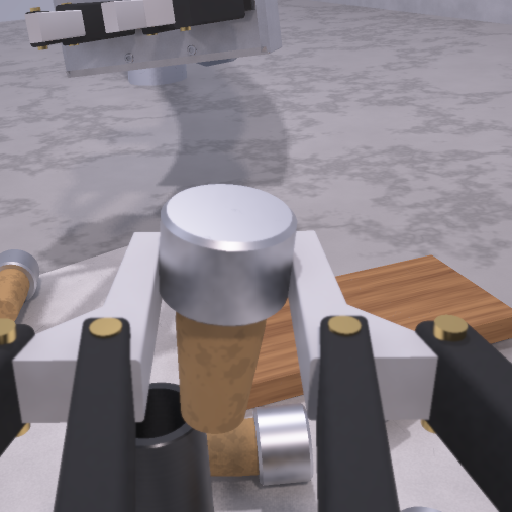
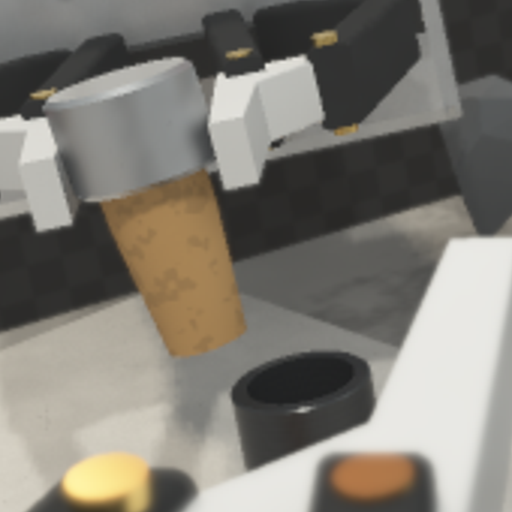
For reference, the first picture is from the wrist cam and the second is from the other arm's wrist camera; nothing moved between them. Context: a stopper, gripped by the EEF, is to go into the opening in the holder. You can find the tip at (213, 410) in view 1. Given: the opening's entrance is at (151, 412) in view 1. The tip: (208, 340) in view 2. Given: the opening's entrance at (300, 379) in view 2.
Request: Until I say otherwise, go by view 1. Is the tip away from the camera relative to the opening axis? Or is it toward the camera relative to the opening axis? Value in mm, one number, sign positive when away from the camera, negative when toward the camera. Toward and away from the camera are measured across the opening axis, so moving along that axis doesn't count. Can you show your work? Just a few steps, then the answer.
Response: View 1: tip at (213, 410), opening at (151, 412)
View 2: tip at (208, 340), opening at (300, 379)
Let g be the gap along the axis, d the offset away from view 1's camera, and s the offset to the right in view 1
s ≈ 12.8 mm
In view 1 it looks -1.7 mm out along the axis: 0.81 g + 0.59 d - 0.03 s = -1.7
In view 2 it looks 9.4 mm out along the axis: 0.91 g - 0.41 d - 0.03 s = 9.4
Solving: g = 6.0 mm, d = -10.5 mm
Final answer: -10.5
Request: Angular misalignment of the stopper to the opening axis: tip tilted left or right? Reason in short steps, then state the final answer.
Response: Tip at (213, 410)
30 mm back along its center line: (223, 286)
If it were straight, that would be at (200, 277)
The difference has a component of 20.3 px right
At about 5.38 px/mm, that's 20.3 / 5.38 = 3.8 mm
Its rear end leans asin(3.8 / 30) = 7° that way, so its tip points left
Final answer: Left
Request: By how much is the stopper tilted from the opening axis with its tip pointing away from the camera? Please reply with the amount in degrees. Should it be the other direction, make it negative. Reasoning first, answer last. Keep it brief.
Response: If it were straight, the stopper would be seen about 53° from end-on
It's seen about 47° from end-on
Its rear end leans 53 - 47 = 6° toward the camera, so its tip points away from the camera
Final answer: +6
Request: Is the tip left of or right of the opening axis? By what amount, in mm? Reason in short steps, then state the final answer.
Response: Tip at (213, 410), opening at (151, 412)
Gap along the axis ≈ 6.1 mm
Pushed straight in, it lands at (215, 434)
Its miss has a component of 60.6 px right
Scale that way ≈ 4.75 px/mm
Offset = 60.6 / 4.75 = 12.8 mm
Final answer: 12.8 mm right
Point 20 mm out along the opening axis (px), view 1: (141, 332)
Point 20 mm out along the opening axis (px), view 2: (280, 267)
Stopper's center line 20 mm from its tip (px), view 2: (168, 228)
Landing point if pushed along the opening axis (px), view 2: (214, 373)
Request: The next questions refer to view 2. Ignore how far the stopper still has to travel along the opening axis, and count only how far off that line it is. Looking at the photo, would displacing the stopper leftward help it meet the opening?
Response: No
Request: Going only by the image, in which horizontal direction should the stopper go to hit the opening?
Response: Rightward
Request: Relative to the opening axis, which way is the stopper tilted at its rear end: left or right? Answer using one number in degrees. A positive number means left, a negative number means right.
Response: +8
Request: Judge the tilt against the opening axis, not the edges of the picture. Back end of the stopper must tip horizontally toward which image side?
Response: Right
